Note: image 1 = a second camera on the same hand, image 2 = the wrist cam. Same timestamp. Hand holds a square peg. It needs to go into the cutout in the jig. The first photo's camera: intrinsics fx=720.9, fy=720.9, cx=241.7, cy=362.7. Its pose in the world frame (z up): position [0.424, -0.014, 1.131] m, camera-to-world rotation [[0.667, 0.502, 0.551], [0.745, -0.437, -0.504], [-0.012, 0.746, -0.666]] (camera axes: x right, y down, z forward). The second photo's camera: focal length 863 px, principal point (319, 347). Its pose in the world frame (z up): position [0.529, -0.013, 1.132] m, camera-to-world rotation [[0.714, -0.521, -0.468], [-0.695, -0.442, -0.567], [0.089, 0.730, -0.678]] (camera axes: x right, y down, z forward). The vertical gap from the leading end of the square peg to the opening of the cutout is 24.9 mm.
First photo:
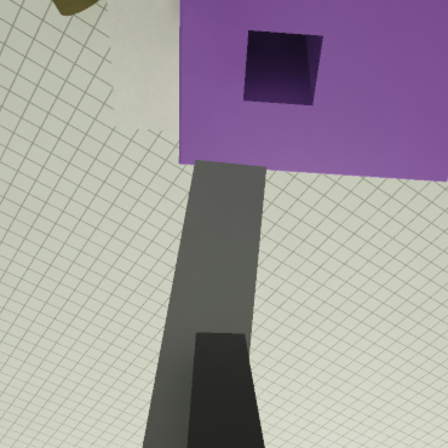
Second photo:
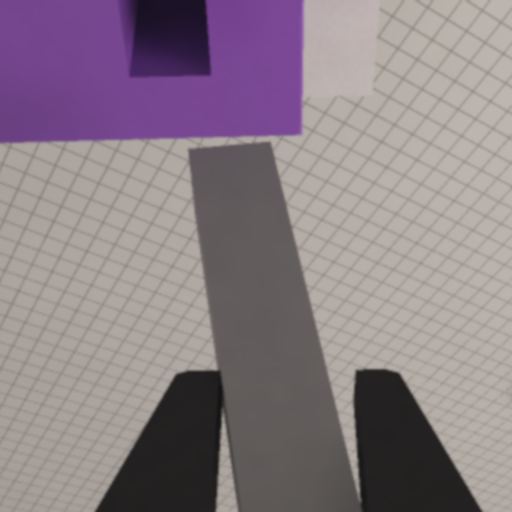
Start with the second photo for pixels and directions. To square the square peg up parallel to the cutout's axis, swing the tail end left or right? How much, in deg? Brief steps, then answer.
Tip at (231, 175)
50 mm back along its center line: (287, 468)
If it were straight, that would be at (240, 457)
The difference has a component of 48.6 px right
At about 9.34 px/mm, that's 48.6 / 9.34 = 5.2 mm
Its tail end leans asin(5.2 / 50) = 6° that way, so its tip points left
Answer: left, 6 deg
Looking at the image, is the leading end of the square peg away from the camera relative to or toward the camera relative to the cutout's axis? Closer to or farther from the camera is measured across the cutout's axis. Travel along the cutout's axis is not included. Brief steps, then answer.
The second photo: tip at (231, 175), cutout at (166, 38)
The first photo: tip at (229, 189), cutout at (281, 69)
Let g be the gap along the axis, d the offset away from the second photo's camera, and s the offset to the right in the second photo
s ≈ 9.9 mm
In the second photo it looks 17.6 mm out along the axis: 0.46 g + 0.88 d - 0.07 s = 17.6
In the first photo it looks 17.9 mm out along the axis: 0.44 g - 0.22 d + 0.87 s = 17.9
Solving: g = 25.0 mm, d = 7.7 mm
Answer: away
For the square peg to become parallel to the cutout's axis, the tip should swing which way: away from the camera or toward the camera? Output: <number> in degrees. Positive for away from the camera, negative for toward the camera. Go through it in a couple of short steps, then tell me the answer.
If it were straight, the square peg would be seen about 36° from end-on
It's seen about 39° from end-on
Its tail end leans 39 - 36 = 3° away from the camera, so its tip points toward the camera
Answer: 3
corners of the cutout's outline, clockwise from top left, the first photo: (248, 30), (323, 35), (312, 105), (243, 100)
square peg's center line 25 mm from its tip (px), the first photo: (214, 301)
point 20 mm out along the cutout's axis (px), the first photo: (284, 127)
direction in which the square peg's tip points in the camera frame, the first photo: [0.08, -0.80, 0.59]
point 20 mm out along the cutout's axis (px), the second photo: (161, 107)
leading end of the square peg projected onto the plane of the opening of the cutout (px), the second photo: (228, 85)
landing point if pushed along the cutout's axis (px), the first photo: (232, 112)
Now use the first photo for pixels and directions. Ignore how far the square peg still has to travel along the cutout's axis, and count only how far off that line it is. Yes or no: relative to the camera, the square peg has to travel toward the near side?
Yes
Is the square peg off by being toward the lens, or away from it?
Away from the lens, 8.4 mm.
